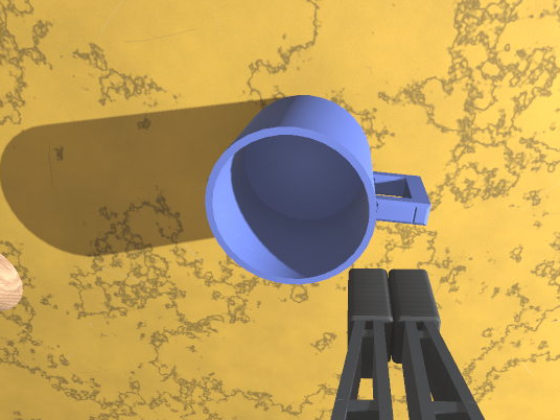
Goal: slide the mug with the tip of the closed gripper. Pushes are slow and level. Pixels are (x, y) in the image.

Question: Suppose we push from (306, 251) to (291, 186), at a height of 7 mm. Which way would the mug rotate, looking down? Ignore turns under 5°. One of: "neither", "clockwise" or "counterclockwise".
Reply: clockwise
